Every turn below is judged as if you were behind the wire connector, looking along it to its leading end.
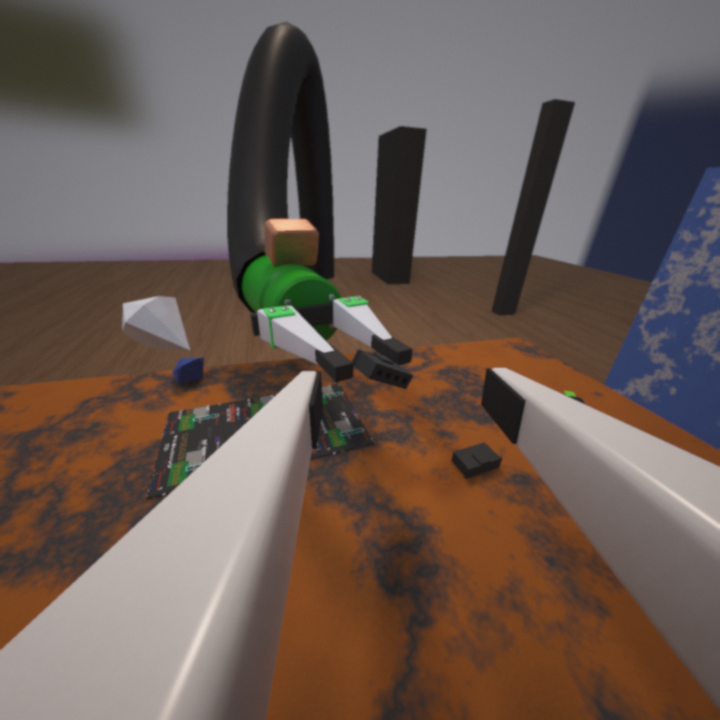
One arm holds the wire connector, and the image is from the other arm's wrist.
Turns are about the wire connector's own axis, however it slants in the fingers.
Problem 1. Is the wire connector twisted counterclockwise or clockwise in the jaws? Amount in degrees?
29 degrees counterclockwise

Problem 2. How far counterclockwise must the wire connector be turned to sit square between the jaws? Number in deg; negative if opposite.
-29
